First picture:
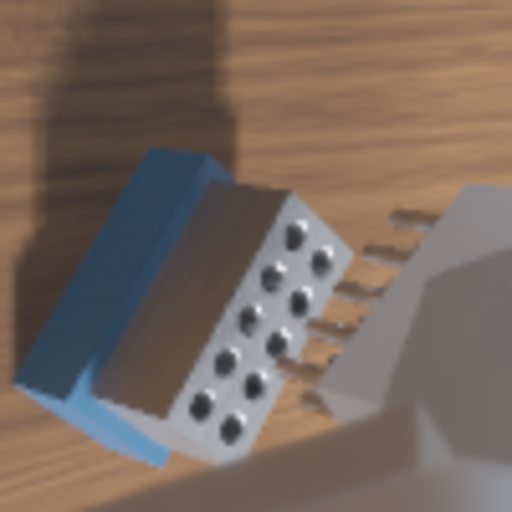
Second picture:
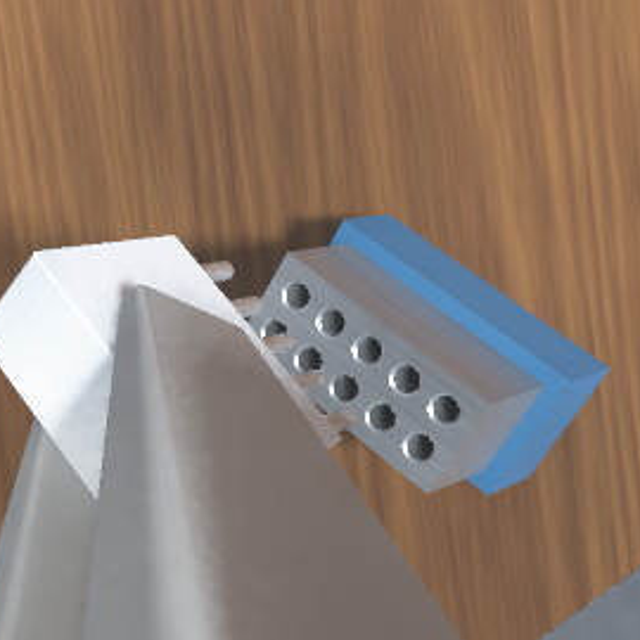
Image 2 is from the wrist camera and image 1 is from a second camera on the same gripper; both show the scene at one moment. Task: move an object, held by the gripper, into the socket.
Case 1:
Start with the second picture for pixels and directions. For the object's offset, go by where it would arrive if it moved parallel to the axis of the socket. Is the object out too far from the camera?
Yes

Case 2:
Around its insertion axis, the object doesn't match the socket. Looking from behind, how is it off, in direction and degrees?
Clockwise by 12°

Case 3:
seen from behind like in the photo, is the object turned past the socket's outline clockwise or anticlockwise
clockwise

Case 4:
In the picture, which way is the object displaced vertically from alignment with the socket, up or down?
Up
